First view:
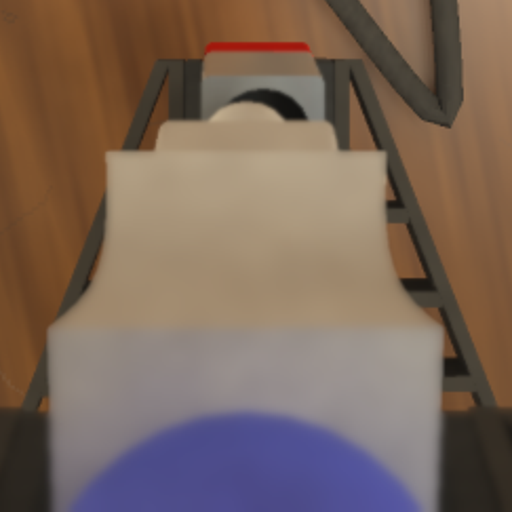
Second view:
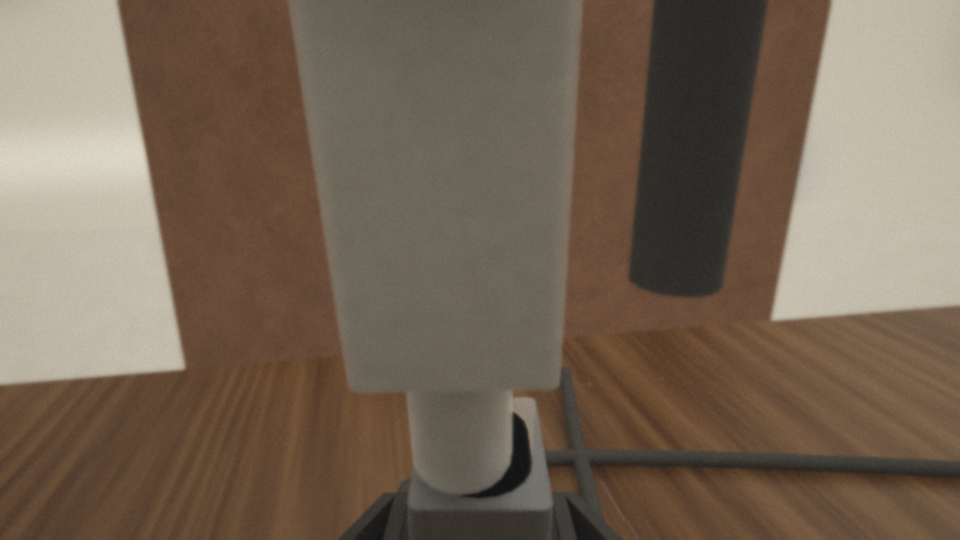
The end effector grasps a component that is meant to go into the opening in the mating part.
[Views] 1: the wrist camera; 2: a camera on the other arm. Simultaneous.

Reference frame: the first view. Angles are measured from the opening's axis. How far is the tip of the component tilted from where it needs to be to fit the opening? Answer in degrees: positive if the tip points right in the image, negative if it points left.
+2°
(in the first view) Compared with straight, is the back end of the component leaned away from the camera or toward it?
Away from the camera
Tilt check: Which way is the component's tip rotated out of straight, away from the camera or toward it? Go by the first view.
The tip is rotated 6° toward the camera.
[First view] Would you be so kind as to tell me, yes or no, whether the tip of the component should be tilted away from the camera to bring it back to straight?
Yes
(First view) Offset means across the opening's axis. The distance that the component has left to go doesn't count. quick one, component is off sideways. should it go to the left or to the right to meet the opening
to the right
